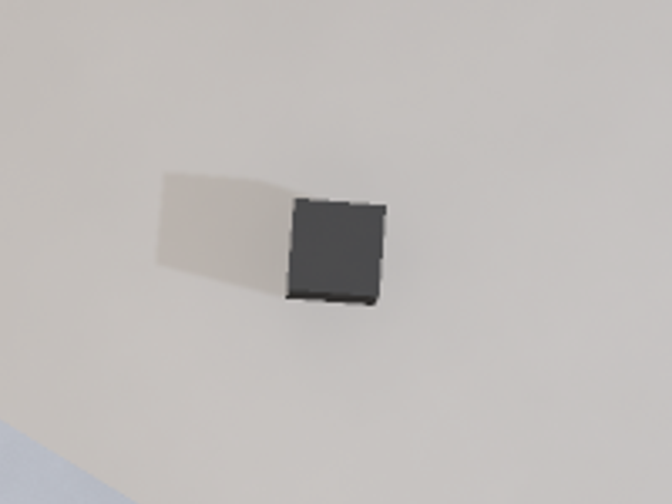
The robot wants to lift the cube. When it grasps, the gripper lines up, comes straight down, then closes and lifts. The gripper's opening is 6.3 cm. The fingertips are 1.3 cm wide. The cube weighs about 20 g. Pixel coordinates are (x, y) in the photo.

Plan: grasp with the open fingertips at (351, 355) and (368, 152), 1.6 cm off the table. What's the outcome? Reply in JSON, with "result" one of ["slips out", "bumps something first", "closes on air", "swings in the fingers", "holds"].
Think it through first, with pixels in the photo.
Way in: clear.
The fingers overlap it by 1.1 cm from their tips.
Width at the pads: 2.7 cm
Once gripped, the pads press on it head-on.
Weight: about 20 g
Center of mass: (335, 252), 0.7 cm horizontally from the middle of where it's gripped
The pads can hold that.
Answer: {"result": "holds"}
